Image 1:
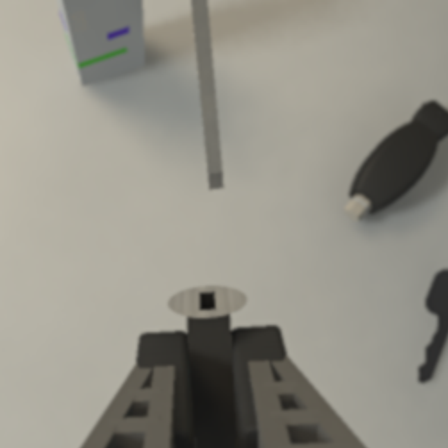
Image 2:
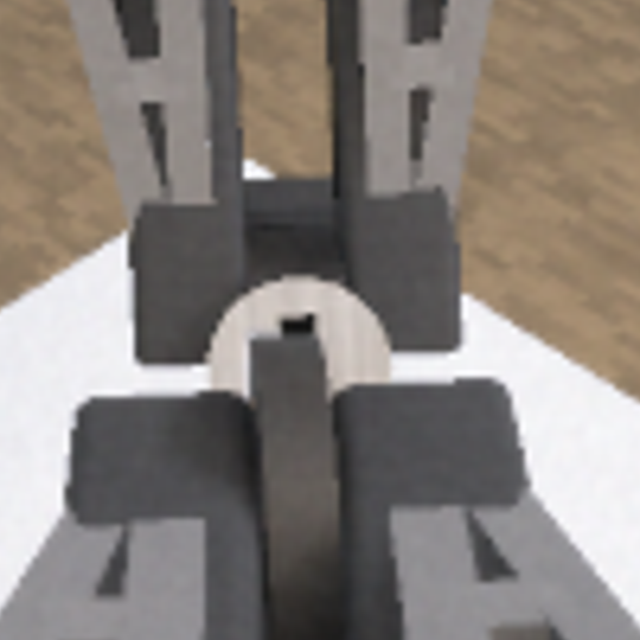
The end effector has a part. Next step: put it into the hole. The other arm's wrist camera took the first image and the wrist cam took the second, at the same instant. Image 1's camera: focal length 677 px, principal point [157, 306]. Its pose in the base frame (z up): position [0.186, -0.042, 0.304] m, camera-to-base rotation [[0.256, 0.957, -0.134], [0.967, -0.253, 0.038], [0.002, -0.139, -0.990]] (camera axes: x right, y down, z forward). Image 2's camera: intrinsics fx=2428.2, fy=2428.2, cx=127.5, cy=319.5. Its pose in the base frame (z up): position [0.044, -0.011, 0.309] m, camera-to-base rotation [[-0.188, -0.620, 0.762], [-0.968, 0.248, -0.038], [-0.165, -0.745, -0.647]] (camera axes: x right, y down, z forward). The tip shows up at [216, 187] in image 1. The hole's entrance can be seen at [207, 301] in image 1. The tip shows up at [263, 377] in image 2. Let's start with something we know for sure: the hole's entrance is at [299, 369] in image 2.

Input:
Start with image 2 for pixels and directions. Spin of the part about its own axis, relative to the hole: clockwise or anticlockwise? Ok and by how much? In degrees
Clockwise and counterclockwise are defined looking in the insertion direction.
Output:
0°

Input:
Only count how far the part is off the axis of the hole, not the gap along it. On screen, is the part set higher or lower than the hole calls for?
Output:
higher

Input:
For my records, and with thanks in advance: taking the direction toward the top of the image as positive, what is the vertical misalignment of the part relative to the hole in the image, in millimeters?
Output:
+3 mm

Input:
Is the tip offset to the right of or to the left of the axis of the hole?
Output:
Left

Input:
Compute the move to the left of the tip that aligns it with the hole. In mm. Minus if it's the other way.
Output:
-3

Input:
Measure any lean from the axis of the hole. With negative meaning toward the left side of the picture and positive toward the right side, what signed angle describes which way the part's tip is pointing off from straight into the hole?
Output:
-2°

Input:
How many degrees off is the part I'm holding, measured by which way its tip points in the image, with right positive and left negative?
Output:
-2°
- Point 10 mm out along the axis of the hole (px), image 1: [203, 244]
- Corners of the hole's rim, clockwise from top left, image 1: [198, 292], [214, 291], [216, 310], [199, 311]
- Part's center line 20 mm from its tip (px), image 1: [203, 46]
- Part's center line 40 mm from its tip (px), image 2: [296, 536]
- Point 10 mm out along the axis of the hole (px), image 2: [301, 396]
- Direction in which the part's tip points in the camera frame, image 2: [0.02, -0.16, 0.99]
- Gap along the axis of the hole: 20 mm
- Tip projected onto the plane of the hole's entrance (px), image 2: [264, 325]
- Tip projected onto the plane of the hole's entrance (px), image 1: [222, 308]
